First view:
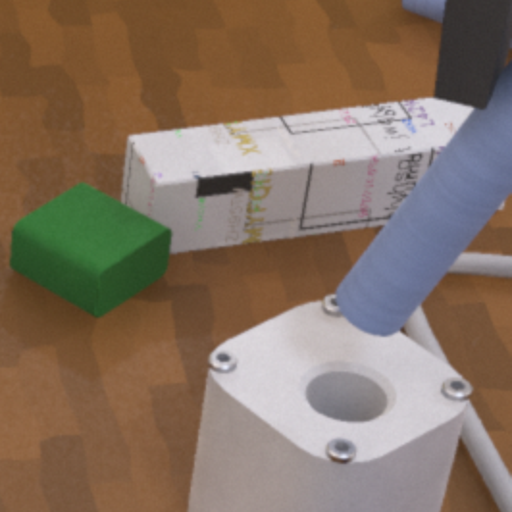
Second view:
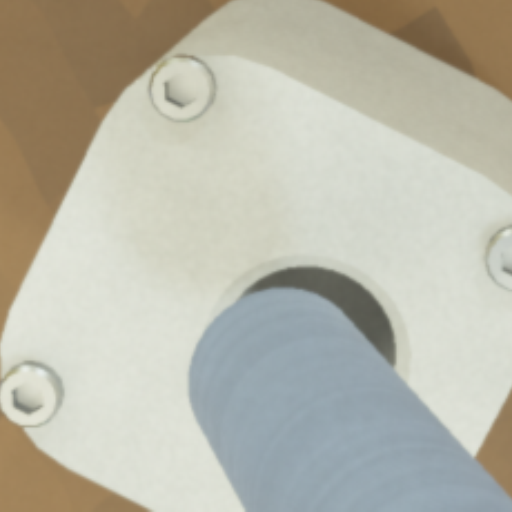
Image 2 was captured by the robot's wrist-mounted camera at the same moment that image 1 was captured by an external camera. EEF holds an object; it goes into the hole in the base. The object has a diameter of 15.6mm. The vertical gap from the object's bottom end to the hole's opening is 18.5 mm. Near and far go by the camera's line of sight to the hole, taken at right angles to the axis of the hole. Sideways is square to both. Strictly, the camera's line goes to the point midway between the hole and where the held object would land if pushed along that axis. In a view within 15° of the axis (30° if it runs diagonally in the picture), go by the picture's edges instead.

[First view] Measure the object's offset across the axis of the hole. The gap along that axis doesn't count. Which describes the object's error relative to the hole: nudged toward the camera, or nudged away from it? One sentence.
It's nudged away from the camera.
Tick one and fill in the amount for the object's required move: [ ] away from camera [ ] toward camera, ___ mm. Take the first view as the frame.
Toward camera, 5.0 mm
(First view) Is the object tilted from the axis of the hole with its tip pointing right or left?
Left
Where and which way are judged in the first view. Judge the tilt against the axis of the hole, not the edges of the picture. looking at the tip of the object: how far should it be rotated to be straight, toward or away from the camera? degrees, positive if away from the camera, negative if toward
-3°
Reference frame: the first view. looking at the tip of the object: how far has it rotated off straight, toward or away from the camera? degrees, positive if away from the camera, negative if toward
+3°
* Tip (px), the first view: (367, 310)
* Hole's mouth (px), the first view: (347, 391)
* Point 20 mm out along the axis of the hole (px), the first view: (362, 318)
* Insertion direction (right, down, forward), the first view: [0.02, 0.74, 0.67]
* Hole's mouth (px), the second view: (306, 357)
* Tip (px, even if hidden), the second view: (274, 372)
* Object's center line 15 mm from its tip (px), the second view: (316, 432)
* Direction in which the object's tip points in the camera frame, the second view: [-0.32, -0.11, 0.94]
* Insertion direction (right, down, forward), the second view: [0.03, -0.13, 0.99]
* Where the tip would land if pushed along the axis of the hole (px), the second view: (301, 307)
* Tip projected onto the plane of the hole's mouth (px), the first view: (353, 377)
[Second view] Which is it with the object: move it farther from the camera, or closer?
Move it farther from the camera, 4.5 mm.
